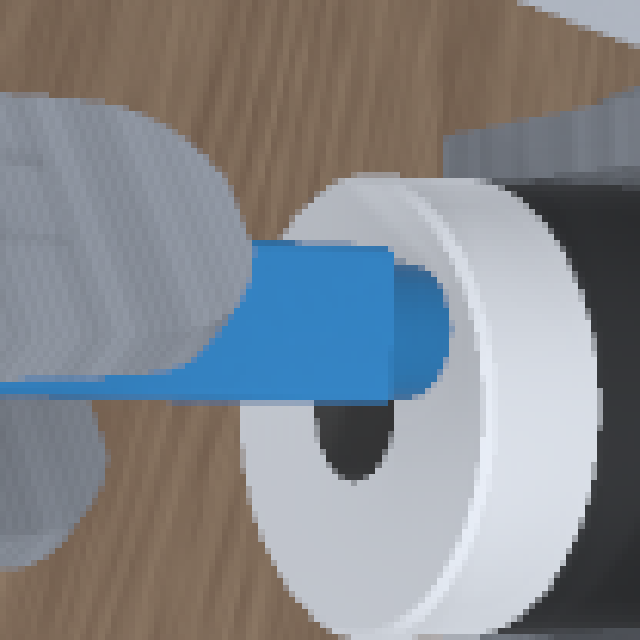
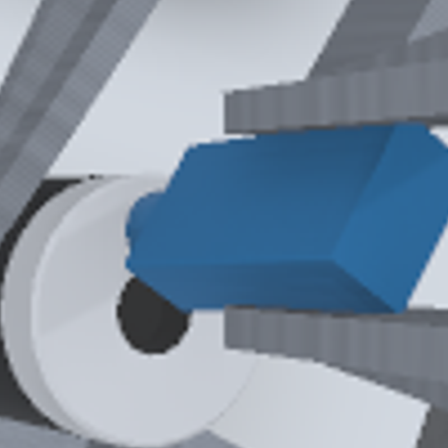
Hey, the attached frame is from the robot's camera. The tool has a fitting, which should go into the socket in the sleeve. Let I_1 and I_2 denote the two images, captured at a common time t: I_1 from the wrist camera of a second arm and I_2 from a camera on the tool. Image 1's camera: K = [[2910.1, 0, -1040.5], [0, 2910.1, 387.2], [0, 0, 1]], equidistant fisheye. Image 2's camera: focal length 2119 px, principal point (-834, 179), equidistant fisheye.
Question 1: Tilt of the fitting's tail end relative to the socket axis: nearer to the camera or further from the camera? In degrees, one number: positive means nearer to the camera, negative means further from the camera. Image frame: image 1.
2

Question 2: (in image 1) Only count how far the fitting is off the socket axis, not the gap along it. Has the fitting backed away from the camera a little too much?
No

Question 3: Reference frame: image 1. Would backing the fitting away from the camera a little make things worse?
No

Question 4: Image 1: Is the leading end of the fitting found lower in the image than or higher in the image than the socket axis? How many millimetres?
3.2 mm higher
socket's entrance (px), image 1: (353, 408)
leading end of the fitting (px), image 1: (413, 331)
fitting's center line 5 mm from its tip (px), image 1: (317, 327)
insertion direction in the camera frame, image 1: [0.99, 0.00, 0.12]
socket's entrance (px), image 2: (154, 311)
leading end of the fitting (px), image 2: (157, 230)
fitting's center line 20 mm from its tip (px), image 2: (296, 220)
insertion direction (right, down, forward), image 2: [-0.01, 0.02, 1.00]
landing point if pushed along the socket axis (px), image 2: (156, 230)
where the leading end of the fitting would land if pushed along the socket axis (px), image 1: (417, 331)

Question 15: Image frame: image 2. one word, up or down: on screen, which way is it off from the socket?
up

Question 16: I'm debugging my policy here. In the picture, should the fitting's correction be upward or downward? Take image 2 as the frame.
Downward
